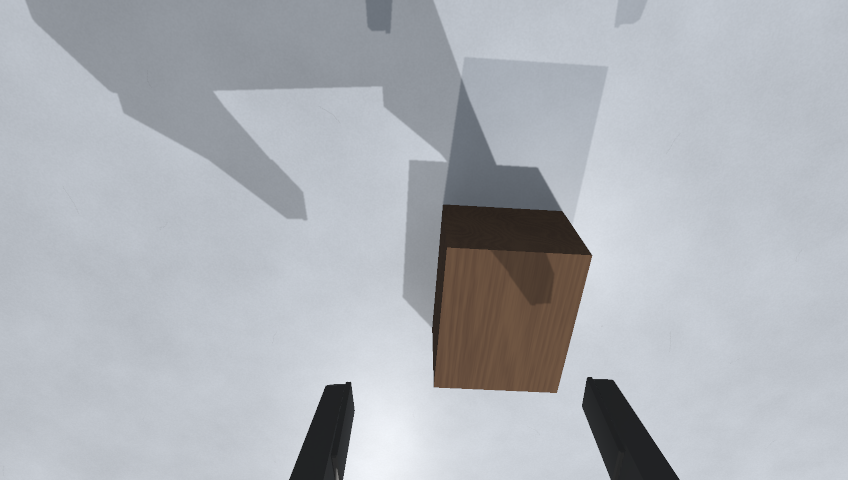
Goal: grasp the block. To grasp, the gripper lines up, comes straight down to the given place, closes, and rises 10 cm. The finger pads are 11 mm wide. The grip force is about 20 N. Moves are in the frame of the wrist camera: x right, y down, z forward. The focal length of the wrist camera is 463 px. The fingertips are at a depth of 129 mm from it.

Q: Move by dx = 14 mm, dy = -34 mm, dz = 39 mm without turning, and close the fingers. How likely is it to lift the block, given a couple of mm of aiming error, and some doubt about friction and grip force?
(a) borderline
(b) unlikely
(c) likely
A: c

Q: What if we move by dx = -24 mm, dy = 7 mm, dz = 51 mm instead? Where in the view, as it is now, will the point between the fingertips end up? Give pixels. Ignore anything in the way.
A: [392, 368]
